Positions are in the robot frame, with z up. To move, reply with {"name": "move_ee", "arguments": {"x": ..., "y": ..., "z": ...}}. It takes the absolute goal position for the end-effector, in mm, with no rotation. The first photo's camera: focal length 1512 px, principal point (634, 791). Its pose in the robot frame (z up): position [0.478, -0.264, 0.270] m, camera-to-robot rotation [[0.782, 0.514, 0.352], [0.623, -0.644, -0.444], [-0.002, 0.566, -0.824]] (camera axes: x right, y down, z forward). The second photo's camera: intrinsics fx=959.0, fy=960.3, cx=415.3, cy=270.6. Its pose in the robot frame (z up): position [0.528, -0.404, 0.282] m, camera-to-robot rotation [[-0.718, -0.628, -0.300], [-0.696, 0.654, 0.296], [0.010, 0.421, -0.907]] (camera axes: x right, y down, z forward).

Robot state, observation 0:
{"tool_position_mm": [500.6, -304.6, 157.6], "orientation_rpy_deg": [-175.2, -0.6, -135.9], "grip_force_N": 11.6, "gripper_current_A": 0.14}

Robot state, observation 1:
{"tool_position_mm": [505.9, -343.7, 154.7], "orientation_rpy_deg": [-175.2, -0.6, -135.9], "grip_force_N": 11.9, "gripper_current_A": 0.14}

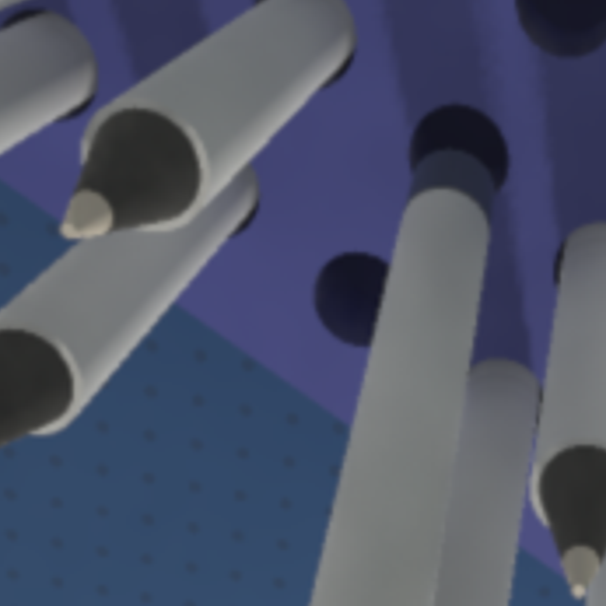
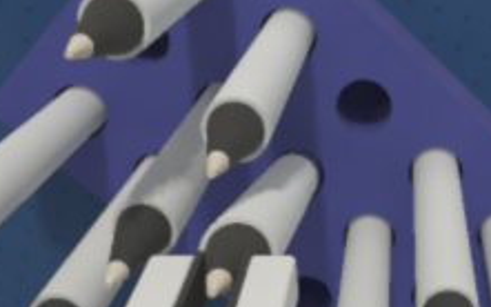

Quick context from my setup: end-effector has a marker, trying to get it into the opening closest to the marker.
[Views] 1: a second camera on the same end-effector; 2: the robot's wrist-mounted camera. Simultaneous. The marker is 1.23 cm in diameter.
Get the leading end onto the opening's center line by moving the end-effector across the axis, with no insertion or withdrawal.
{"name": "move_ee", "arguments": {"x": 504.4, "y": -341.1, "z": 154.7}}
